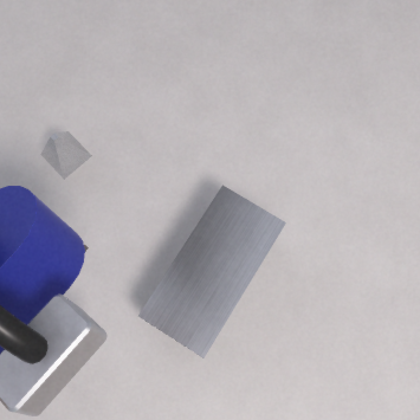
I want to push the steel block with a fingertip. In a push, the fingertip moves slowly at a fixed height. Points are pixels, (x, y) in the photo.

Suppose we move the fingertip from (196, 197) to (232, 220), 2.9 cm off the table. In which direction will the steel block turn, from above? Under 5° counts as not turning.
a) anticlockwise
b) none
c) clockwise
c
